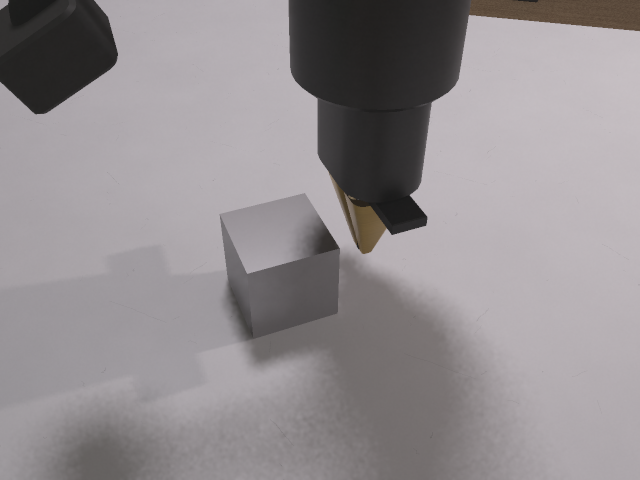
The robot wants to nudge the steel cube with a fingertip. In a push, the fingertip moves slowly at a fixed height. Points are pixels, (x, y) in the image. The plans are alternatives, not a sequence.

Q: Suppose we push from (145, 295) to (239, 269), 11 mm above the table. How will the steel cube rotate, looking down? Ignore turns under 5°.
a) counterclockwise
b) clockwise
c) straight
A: b

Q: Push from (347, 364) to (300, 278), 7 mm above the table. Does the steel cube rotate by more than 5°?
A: Yes

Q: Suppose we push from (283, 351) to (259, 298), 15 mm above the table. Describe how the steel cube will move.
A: It slides, and turns clockwise by about 25° (seen from above).

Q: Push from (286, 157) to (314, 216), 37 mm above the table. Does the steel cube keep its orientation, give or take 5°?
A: No

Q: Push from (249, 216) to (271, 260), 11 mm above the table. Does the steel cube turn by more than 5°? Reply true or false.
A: false

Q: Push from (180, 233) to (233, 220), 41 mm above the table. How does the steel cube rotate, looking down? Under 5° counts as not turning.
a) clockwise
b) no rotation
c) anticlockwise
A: a

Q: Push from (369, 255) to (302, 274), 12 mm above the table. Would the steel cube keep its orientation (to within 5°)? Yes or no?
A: Yes

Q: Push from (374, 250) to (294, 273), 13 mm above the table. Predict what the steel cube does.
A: It slides along with almost no turn.

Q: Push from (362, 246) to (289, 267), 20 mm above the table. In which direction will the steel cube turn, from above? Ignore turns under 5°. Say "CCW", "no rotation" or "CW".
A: no rotation

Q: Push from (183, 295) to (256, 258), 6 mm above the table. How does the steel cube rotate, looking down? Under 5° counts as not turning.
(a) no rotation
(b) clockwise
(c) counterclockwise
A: b

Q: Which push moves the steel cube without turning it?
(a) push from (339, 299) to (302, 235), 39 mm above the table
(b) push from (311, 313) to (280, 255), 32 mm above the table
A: (b)
